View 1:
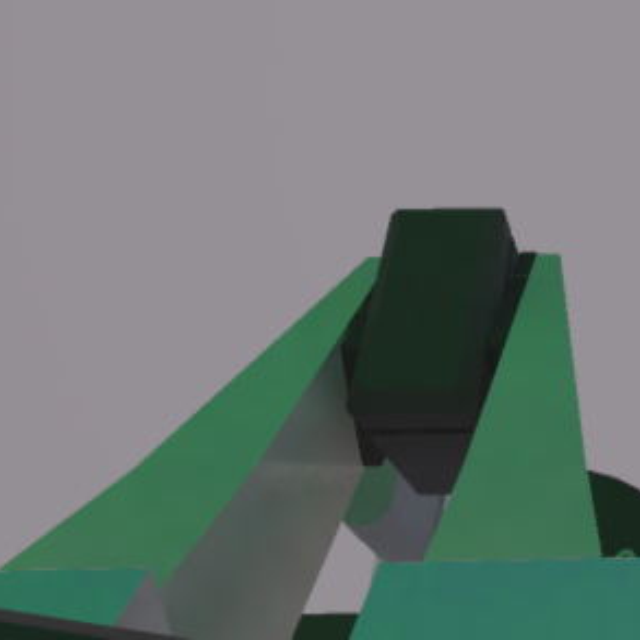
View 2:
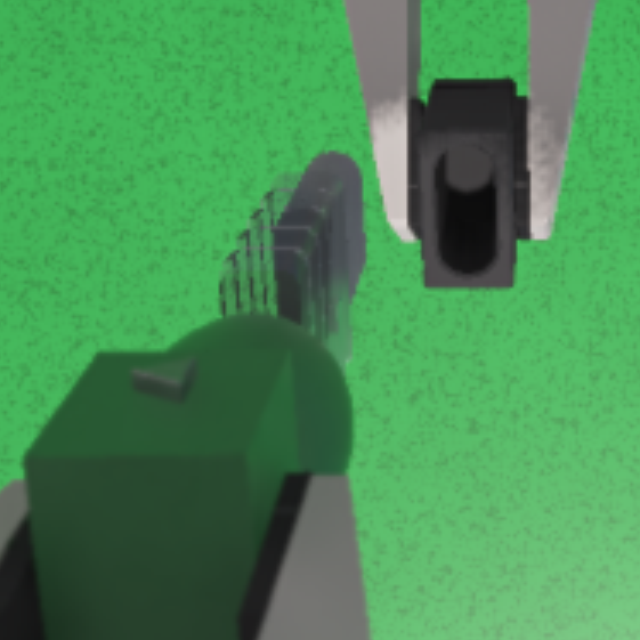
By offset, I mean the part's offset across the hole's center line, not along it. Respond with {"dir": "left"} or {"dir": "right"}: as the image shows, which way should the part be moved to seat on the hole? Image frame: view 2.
{"dir": "right"}
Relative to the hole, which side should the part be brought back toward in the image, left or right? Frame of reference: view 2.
Right
